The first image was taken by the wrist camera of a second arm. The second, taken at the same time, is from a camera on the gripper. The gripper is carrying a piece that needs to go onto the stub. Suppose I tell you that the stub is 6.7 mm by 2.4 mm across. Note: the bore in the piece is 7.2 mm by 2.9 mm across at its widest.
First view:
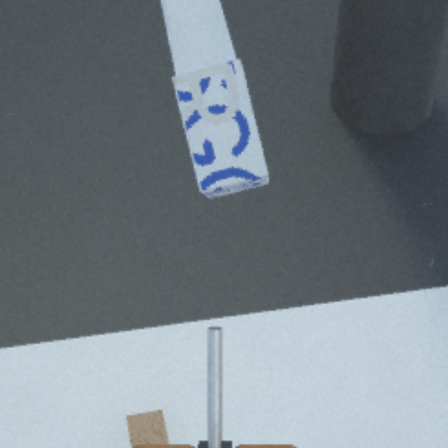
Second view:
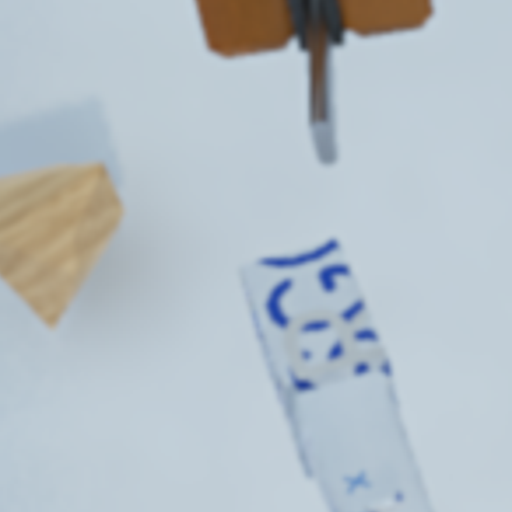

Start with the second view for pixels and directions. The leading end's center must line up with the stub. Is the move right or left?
Right
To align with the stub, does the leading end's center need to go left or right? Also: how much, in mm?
Right, 3 mm
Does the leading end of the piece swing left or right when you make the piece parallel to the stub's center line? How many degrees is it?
Right, 13.8°
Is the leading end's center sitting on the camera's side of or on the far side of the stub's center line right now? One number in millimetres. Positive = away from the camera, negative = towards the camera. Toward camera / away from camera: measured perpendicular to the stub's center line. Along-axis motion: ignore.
2
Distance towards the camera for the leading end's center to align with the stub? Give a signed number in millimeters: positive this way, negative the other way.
2
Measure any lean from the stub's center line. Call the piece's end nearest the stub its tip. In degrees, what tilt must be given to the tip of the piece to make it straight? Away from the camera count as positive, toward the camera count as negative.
-2.3°
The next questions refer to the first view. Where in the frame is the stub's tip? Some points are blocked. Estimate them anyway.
(215, 328)
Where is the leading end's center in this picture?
(236, 188)
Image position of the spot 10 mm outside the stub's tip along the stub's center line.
(214, 266)
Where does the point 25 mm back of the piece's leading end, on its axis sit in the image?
(198, 34)
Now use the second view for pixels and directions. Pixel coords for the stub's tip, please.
(323, 143)
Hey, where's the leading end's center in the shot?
(300, 300)
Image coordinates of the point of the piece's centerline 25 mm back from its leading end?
(365, 469)
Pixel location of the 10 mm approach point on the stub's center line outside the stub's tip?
(326, 204)
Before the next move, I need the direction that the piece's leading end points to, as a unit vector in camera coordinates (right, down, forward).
[-0.33, -0.74, 0.58]
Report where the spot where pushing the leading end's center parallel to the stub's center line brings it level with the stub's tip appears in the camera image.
(296, 157)
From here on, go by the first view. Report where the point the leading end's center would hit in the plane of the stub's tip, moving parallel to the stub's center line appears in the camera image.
(236, 327)
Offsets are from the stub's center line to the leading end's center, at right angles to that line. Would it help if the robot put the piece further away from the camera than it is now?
No
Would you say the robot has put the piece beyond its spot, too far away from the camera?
Yes
